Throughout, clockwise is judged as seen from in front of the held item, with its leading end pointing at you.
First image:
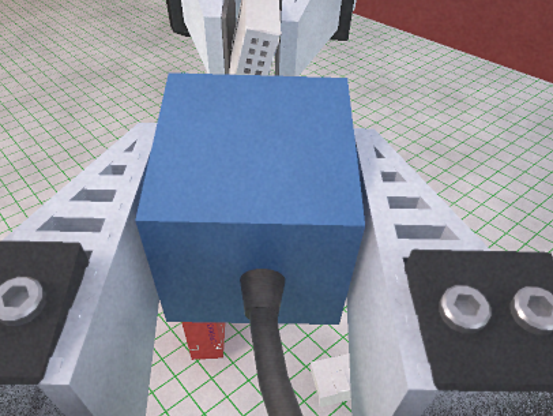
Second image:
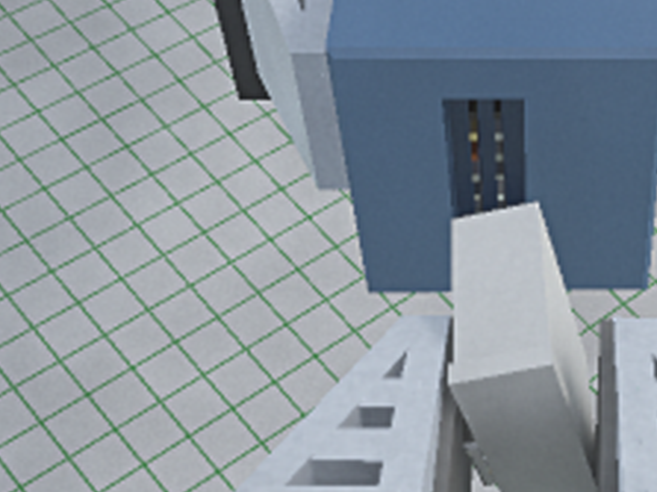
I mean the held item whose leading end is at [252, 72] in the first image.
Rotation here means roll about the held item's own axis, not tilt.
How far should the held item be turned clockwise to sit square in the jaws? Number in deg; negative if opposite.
-13

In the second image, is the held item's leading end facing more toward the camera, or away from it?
Away
